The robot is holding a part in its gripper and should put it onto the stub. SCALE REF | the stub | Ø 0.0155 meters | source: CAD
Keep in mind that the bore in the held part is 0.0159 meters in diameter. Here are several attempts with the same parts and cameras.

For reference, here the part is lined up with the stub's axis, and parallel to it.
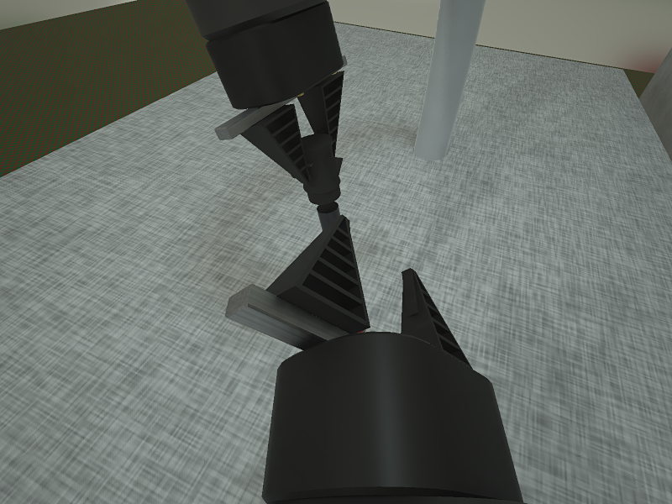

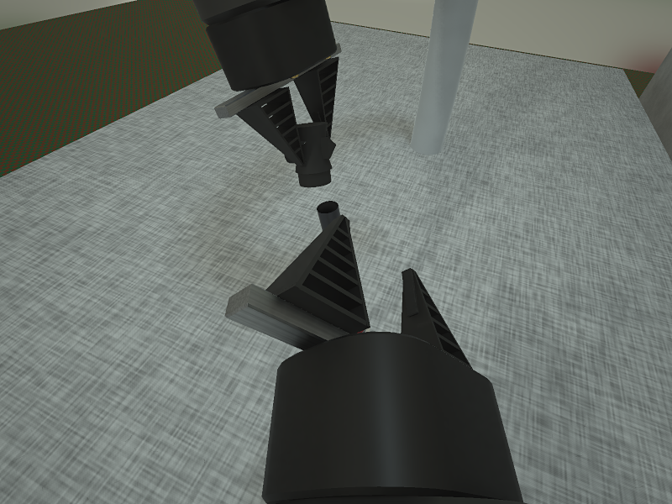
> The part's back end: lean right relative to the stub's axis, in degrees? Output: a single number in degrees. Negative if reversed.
6.7

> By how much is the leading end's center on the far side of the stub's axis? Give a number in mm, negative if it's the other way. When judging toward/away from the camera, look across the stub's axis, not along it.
10.3
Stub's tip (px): (327, 207)
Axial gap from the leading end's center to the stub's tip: 14.8 mm

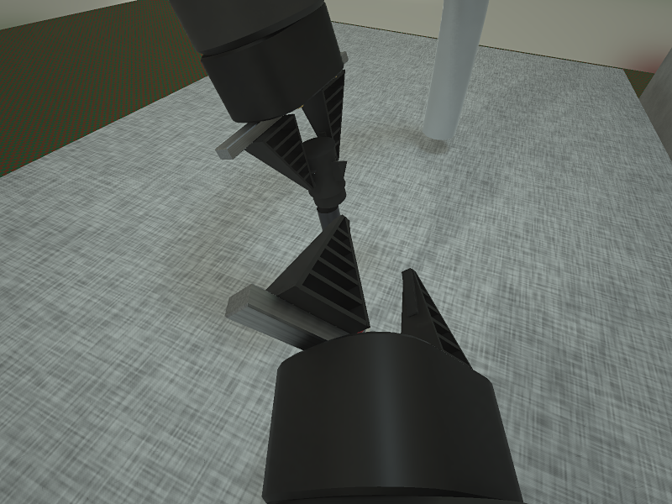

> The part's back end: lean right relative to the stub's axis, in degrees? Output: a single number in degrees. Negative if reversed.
-3.4

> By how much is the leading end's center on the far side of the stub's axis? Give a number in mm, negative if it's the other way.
-2.8
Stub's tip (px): (327, 207)
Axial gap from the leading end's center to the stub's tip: 8.2 mm

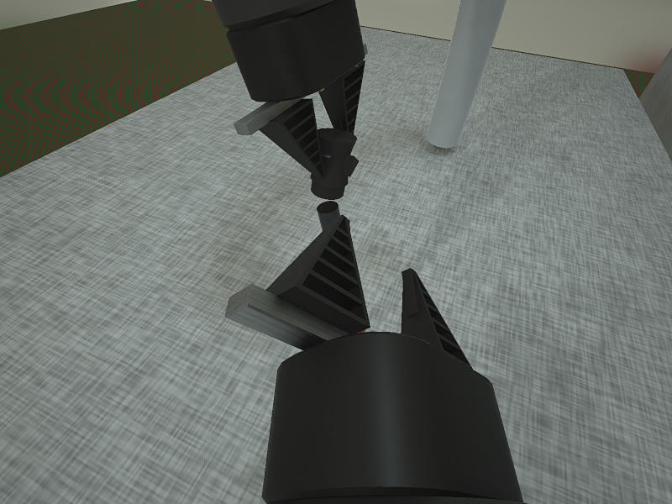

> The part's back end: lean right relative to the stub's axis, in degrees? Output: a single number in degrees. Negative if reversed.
20.1

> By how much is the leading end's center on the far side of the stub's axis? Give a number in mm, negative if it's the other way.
-1.8
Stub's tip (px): (327, 207)
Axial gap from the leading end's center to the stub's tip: 12.9 mm

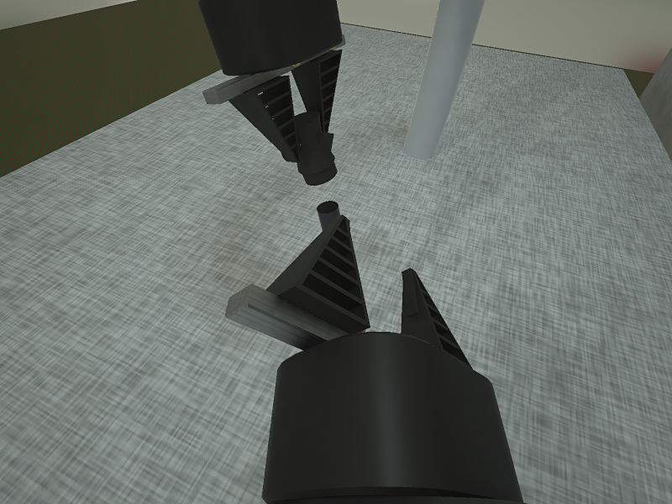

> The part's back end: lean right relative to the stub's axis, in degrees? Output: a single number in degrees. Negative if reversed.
-7.6

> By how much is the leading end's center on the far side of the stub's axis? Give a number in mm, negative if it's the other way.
1.5
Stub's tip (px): (327, 207)
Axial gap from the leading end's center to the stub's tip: 23.4 mm

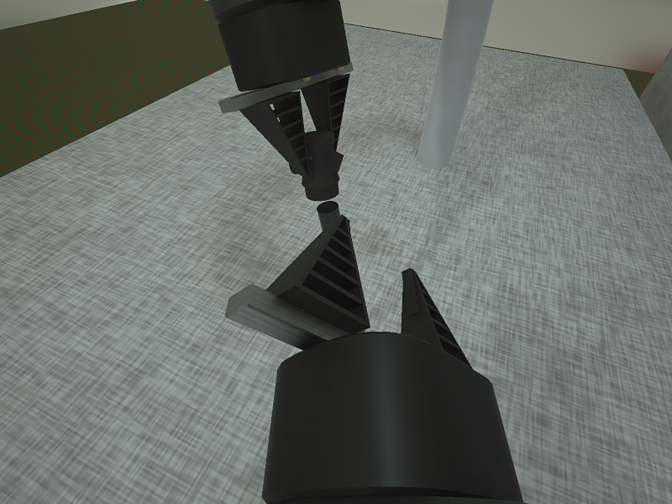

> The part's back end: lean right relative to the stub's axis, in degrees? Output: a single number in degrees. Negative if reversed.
4.7

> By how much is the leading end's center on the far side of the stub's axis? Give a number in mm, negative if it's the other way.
-1.8
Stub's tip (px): (327, 207)
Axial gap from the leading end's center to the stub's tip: 12.1 mm

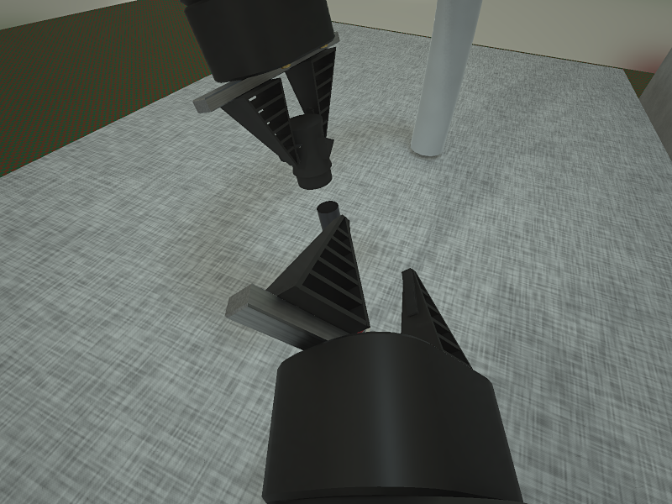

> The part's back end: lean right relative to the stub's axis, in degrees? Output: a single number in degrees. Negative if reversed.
0.3

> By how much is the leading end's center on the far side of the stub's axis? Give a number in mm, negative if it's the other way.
-4.1
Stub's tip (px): (327, 207)
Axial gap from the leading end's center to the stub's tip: 24.2 mm

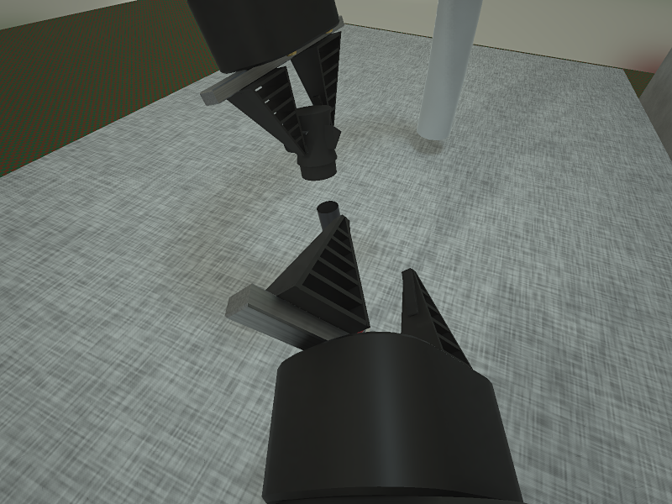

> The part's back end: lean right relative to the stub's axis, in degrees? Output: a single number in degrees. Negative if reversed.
4.4

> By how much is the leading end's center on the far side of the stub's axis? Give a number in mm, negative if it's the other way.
-6.3
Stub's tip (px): (327, 207)
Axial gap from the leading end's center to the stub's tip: 29.4 mm
